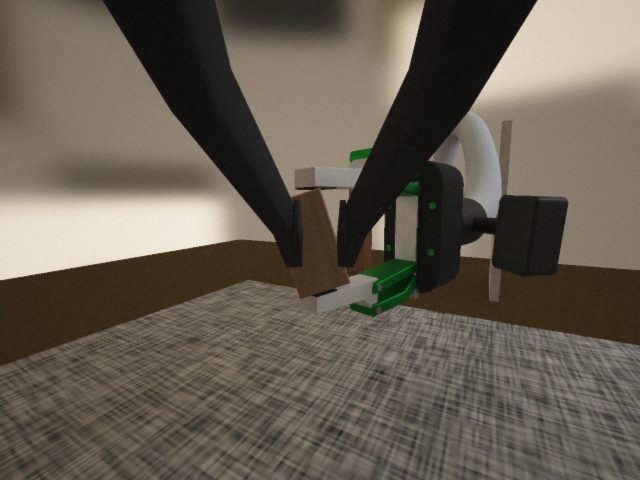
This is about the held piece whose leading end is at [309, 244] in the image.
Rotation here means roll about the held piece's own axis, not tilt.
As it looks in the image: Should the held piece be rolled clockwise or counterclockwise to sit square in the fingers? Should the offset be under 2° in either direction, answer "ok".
clockwise
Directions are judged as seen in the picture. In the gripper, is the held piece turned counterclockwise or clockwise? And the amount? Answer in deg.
counterclockwise, 17°
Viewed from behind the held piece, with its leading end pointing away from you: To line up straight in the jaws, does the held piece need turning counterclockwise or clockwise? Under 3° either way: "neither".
counterclockwise
